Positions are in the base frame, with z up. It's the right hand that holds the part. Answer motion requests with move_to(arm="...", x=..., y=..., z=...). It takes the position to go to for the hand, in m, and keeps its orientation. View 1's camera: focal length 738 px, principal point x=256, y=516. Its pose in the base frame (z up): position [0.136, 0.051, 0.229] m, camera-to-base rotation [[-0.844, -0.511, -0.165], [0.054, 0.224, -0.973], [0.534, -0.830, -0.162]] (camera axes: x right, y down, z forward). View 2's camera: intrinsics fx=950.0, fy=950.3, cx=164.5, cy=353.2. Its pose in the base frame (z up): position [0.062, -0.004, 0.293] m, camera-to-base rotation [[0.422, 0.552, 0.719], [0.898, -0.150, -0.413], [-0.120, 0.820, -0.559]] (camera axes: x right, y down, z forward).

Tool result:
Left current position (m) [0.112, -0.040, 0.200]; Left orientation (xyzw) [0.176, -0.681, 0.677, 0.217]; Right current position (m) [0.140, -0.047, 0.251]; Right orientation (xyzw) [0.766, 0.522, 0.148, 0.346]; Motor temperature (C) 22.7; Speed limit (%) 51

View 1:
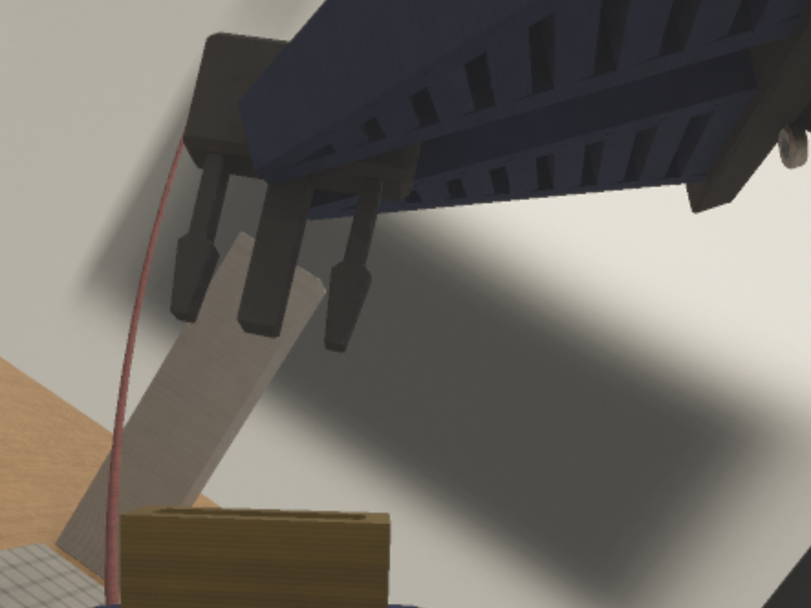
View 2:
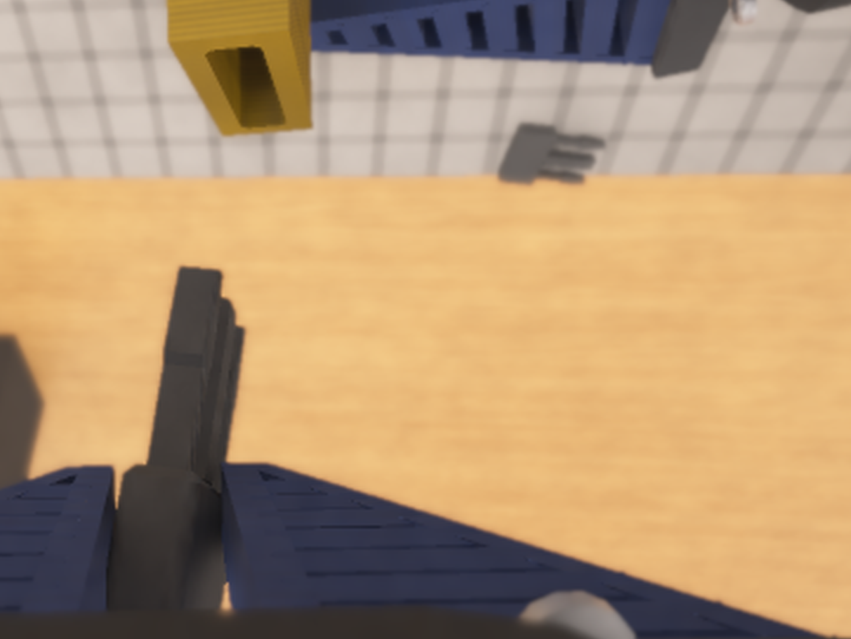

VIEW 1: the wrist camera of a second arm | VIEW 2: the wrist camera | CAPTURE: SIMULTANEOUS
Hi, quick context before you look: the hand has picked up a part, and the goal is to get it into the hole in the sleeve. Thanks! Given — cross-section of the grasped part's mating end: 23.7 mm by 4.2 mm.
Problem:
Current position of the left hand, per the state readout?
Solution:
[0.112, -0.040, 0.200]
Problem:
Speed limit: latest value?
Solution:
51%
